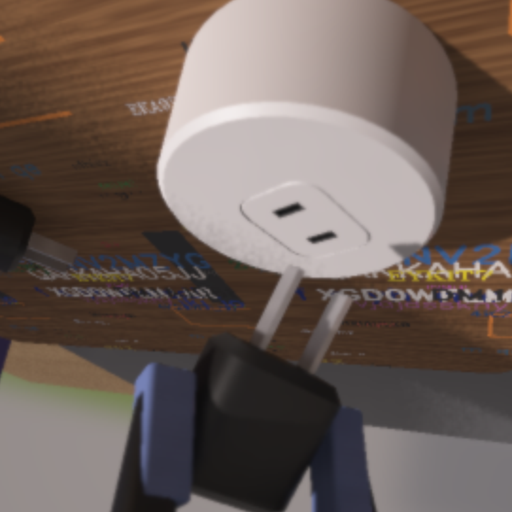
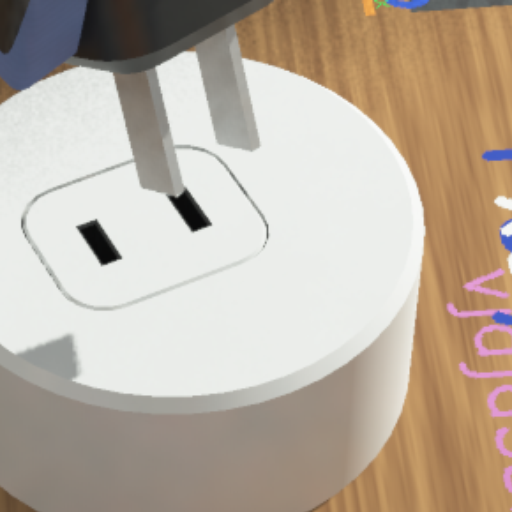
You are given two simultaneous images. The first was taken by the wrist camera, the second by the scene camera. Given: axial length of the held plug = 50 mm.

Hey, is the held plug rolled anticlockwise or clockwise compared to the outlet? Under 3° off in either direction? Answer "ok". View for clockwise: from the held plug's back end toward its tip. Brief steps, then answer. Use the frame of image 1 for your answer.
Across its tip, its midline runs from (293, 265) to (346, 296)
Matched to the outlet, that would run from (299, 267) to (340, 294)
So it's rolled about 18° anticlockwise
So: anticlockwise

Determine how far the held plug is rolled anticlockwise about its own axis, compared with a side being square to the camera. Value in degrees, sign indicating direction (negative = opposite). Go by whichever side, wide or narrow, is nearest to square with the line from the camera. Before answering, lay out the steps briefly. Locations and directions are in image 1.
Across its tip, its midline runs from (293, 265) to (346, 296)
Square to the camera, that would run from (290, 266) to (351, 296)
So it's rolled about 26° clockwise
So: -26

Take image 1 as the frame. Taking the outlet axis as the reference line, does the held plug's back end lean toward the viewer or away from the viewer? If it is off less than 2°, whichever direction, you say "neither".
away

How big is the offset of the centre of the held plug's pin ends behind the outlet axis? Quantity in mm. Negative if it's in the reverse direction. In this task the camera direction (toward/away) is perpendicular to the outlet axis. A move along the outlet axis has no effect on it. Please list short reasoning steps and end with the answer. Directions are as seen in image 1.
Image 1: tip at (320, 281), outlet at (305, 224)
Image 2: tip at (201, 169), outlet at (144, 225)
Let g be the gap along the axis, d the offset away from image 1's camera, and s the offset to the right in image 1
s ≈ 5.5 mm
In image 1 it looks 10.6 mm out along the axis: 0.86 g + 0.51 d - 0.01 s = 10.6
In image 2 it looks 7.0 mm across the axis (right is positive): -0.96 d - 0.29 s = 7.0
Solving: g = 17.7 mm, d = -9.0 mm
So: -9.0

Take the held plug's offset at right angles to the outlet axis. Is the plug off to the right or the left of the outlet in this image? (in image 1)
The right

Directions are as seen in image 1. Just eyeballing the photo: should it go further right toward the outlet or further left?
It should go further left.

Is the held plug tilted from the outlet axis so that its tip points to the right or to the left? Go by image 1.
right

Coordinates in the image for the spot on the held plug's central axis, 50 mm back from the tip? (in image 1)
(215, 487)

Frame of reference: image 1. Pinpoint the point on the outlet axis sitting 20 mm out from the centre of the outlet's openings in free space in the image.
(290, 303)

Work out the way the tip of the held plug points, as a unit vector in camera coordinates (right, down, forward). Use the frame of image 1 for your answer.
[0.45, -0.88, -0.13]

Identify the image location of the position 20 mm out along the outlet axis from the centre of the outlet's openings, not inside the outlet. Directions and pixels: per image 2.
(142, 111)

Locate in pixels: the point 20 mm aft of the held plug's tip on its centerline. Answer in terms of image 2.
(165, 13)

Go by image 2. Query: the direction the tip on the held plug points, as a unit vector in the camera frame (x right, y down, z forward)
[0.25, 0.85, 0.47]

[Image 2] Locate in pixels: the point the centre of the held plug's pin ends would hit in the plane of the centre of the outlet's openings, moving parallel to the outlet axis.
(200, 270)

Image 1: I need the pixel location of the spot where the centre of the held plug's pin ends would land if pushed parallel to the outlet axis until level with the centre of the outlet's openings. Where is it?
(334, 206)

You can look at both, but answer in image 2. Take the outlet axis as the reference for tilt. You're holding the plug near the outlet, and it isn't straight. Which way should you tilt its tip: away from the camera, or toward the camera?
away
